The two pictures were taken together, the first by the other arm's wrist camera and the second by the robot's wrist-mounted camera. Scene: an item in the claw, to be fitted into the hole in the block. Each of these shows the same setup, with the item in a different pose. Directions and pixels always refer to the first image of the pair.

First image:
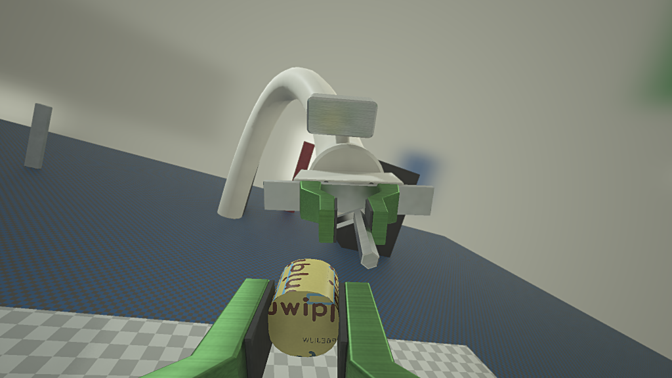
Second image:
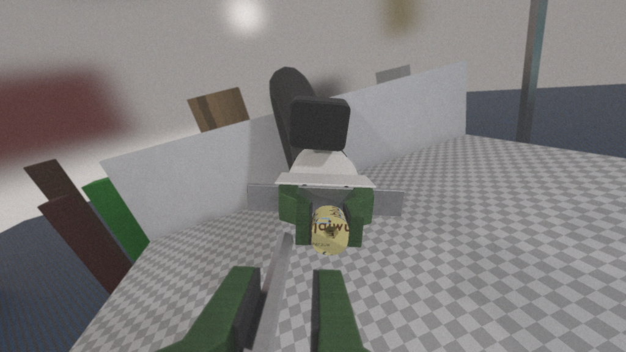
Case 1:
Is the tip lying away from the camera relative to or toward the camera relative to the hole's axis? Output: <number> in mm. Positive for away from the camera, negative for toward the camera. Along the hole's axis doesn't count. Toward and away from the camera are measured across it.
-0.4
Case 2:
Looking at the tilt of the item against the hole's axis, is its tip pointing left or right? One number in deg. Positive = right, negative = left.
-1
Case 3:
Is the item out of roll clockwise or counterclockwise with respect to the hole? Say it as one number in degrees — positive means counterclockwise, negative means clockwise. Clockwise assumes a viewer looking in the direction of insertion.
-22
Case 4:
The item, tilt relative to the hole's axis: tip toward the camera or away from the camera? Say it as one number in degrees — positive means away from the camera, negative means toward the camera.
-3
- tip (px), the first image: (370, 260)
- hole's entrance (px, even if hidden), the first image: (308, 282)
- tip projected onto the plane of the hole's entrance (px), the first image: (374, 279)
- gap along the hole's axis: 11.4 mm

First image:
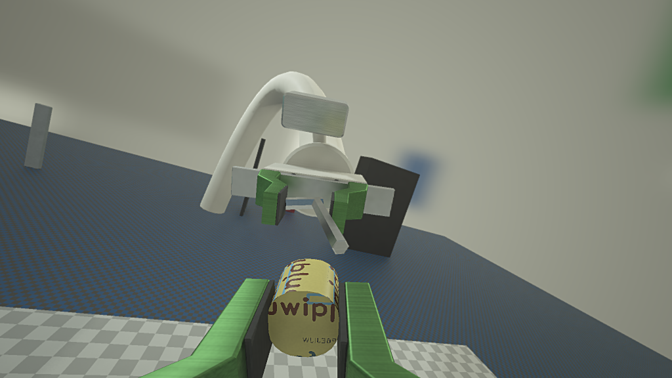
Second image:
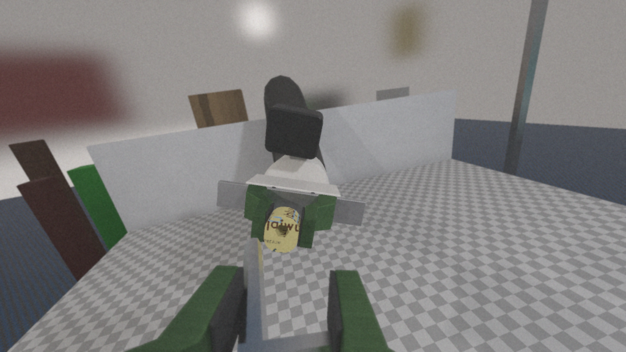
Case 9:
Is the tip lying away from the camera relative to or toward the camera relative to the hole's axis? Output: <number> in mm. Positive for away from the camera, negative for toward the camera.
-2.2
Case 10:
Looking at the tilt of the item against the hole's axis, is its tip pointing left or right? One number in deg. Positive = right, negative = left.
15
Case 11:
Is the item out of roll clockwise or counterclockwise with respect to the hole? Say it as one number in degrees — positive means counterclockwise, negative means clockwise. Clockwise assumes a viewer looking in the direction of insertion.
2
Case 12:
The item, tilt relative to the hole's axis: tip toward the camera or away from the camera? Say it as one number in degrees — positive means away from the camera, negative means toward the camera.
1
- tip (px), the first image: (340, 247)
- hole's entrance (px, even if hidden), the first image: (308, 282)
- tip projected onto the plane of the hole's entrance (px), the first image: (341, 278)
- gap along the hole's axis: 21.3 mm
